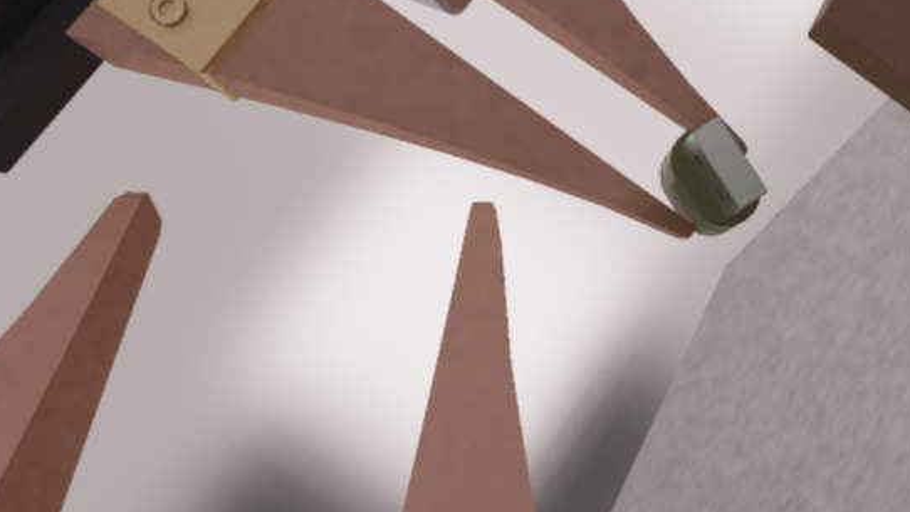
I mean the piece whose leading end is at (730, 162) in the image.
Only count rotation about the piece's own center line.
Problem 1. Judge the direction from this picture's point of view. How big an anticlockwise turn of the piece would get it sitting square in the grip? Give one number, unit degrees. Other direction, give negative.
23
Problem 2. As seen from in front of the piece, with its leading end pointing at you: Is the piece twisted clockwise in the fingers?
yes
